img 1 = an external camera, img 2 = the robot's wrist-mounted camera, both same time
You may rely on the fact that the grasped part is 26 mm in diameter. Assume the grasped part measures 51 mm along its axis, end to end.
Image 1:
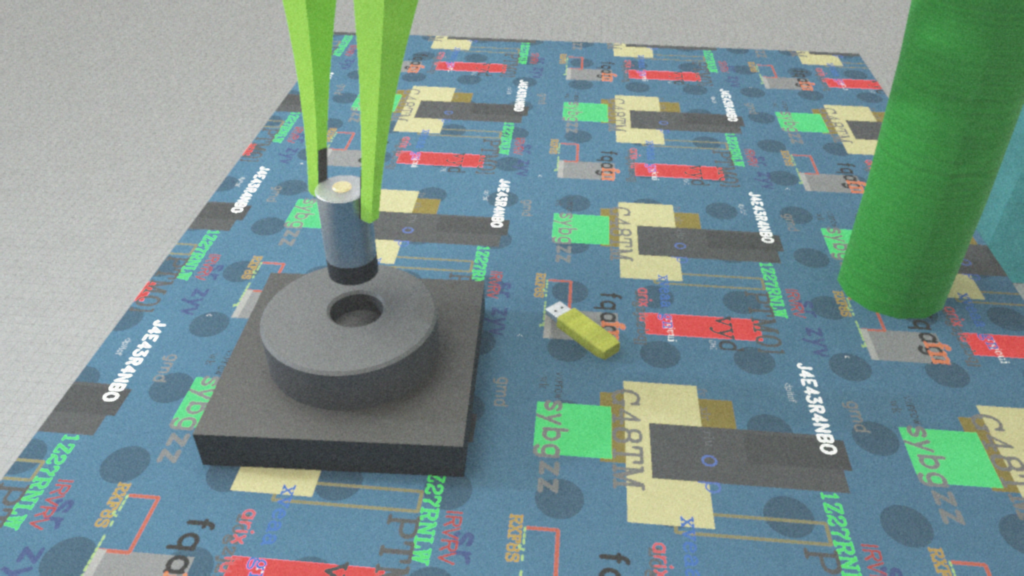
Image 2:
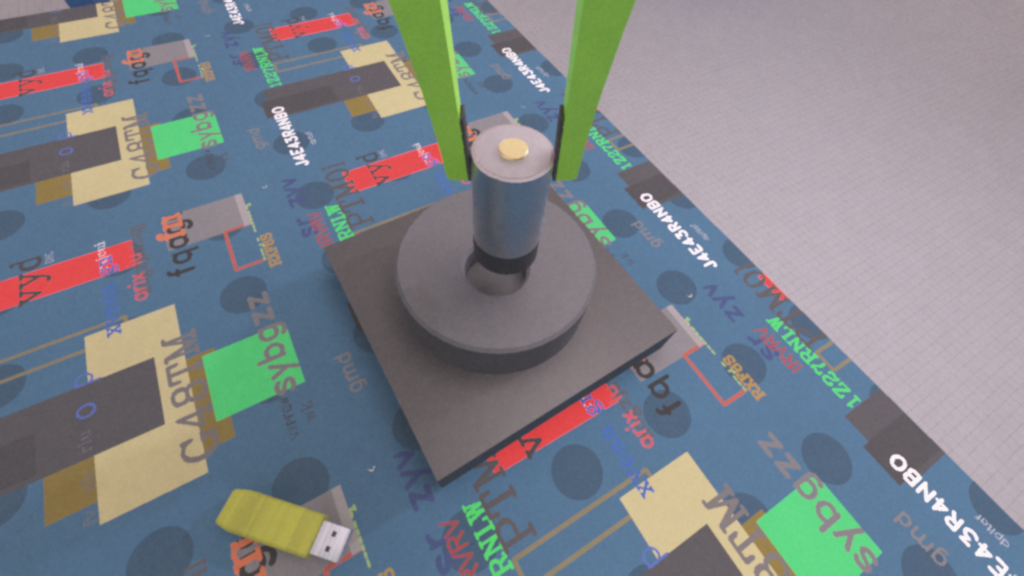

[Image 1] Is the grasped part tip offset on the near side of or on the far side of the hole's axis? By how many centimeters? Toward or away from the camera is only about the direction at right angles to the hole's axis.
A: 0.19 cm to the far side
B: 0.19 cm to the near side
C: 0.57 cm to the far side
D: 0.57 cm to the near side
C
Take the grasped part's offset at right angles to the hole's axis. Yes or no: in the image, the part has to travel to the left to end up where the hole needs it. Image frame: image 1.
Yes
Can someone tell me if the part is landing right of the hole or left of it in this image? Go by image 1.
It's landing right of it.
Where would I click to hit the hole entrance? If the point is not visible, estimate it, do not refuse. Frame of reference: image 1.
(356, 308)
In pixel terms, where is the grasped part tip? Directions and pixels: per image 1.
(353, 271)
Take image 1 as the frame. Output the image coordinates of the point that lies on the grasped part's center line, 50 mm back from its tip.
(342, 188)
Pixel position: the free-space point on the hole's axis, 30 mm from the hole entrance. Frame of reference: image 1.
(349, 262)
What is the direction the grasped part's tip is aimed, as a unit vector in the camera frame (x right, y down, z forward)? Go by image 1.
[-0.01, 0.79, 0.61]
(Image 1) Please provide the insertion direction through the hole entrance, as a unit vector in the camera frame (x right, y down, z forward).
[-0.01, 0.79, 0.61]
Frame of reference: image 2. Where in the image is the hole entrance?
(495, 266)
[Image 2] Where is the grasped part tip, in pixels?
(505, 248)
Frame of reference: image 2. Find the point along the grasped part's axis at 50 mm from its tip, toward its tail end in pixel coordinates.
(513, 150)
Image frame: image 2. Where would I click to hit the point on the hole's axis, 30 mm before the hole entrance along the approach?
(498, 223)
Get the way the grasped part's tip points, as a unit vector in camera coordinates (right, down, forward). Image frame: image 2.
[-0.06, 0.52, 0.85]
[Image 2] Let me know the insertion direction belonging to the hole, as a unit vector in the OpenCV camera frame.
[-0.06, 0.52, 0.85]
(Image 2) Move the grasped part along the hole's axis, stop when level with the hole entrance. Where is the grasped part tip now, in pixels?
(503, 275)
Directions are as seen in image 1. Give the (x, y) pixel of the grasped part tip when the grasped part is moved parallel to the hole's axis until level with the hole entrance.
(357, 301)
